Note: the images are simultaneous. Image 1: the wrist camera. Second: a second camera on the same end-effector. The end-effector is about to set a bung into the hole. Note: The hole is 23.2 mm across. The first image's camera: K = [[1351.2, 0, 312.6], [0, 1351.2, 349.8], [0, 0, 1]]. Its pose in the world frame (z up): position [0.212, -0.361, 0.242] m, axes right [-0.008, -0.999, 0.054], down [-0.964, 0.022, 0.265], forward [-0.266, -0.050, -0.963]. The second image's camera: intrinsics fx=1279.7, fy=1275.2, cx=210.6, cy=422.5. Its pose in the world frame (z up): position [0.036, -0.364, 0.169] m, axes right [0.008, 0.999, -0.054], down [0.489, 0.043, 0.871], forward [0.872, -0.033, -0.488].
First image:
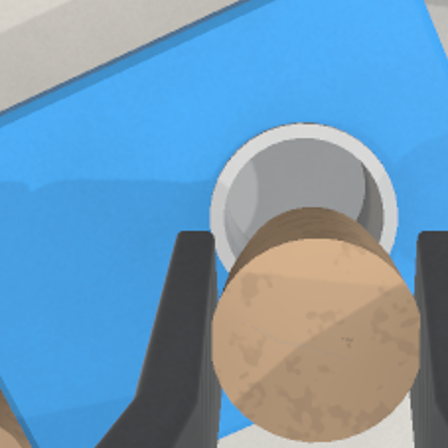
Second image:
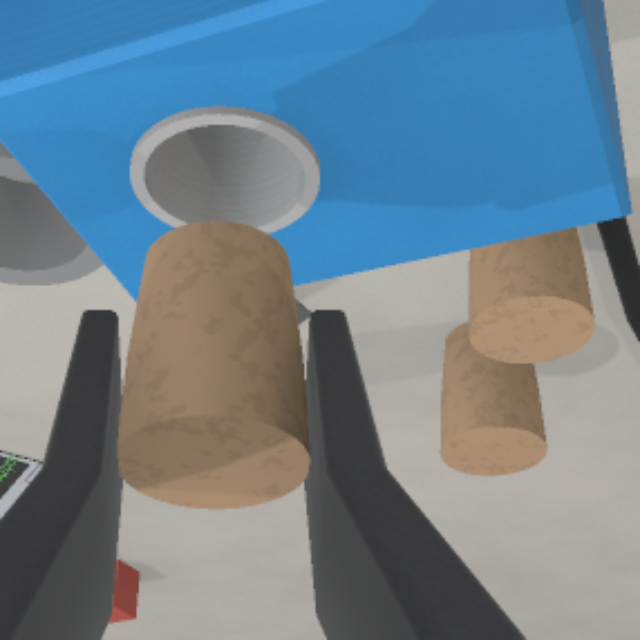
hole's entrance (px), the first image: (304, 218)
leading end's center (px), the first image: (311, 278)
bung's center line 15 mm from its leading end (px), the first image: (314, 308)
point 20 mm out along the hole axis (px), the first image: (311, 244)
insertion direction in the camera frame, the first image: [-0.05, -0.26, 0.96]
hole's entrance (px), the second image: (224, 180)
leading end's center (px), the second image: (217, 267)
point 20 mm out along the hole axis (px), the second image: (217, 295)
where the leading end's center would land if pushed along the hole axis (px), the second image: (224, 158)
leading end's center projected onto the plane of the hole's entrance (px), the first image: (304, 251)
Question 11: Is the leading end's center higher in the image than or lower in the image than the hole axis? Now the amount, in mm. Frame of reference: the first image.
5 mm lower
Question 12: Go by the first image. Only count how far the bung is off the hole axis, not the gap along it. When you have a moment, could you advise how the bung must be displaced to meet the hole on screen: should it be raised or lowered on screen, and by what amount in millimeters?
Raised, 5 mm
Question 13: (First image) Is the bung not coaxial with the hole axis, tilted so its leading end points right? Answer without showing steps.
yes
